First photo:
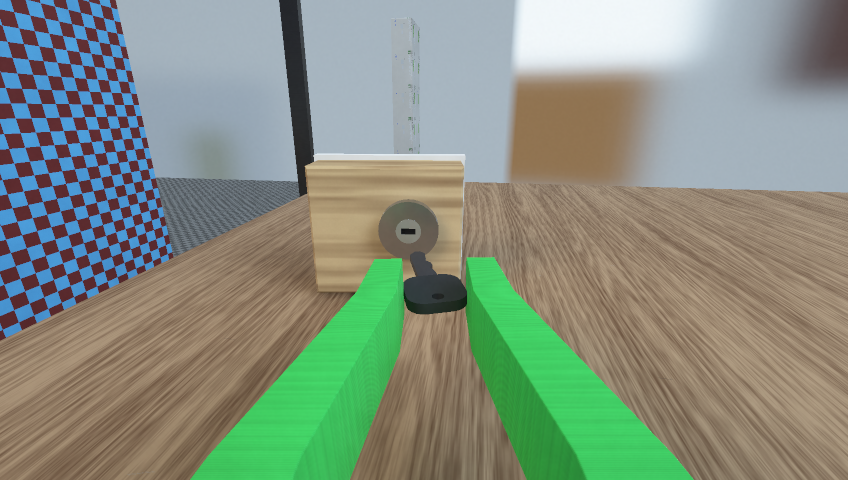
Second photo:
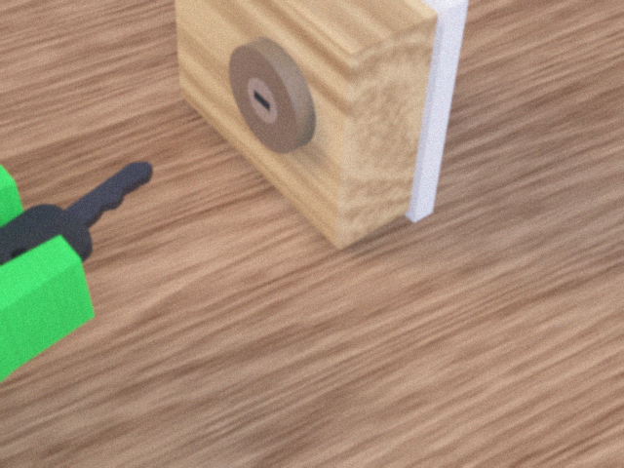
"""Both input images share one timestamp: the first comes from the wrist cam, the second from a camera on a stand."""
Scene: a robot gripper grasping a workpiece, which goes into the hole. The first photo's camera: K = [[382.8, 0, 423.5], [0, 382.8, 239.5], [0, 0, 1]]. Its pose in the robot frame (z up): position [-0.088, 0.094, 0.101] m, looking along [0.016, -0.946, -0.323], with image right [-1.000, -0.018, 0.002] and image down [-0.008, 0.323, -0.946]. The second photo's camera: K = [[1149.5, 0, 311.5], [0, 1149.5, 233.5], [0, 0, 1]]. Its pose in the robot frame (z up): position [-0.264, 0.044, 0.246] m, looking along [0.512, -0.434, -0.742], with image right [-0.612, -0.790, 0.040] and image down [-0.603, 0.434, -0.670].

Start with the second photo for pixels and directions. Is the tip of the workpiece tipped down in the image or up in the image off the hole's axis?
up
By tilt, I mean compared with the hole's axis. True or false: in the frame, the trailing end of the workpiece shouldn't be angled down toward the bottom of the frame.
True
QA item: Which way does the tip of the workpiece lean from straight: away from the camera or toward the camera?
The tip leans 7° away from the camera.
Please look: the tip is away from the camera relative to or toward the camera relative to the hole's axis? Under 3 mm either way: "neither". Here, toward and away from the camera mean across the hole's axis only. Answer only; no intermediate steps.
toward
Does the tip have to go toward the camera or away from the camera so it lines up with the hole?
away
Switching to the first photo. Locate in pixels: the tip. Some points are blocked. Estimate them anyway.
[417, 254]
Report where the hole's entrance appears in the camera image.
[408, 231]
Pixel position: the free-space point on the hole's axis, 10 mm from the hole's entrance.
[407, 237]
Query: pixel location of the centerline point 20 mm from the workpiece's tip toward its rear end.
[426, 274]
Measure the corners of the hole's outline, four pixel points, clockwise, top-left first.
[401, 228], [415, 228], [415, 234], [401, 234]
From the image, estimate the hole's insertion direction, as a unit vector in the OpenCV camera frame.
[0.02, -0.32, 0.95]
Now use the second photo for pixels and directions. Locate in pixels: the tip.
[149, 166]
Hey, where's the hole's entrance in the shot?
[262, 100]
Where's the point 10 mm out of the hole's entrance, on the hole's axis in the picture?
[231, 115]
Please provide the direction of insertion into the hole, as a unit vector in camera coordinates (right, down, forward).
[0.79, -0.43, 0.43]
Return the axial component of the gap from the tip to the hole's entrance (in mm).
39
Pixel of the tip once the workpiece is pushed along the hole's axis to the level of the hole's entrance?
[275, 106]
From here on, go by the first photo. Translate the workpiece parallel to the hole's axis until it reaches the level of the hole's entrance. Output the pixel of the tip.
[419, 227]
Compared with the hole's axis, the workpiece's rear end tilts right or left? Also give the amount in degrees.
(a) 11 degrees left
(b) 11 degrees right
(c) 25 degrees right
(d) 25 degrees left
b
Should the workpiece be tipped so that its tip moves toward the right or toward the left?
Its tip should move toward the right.
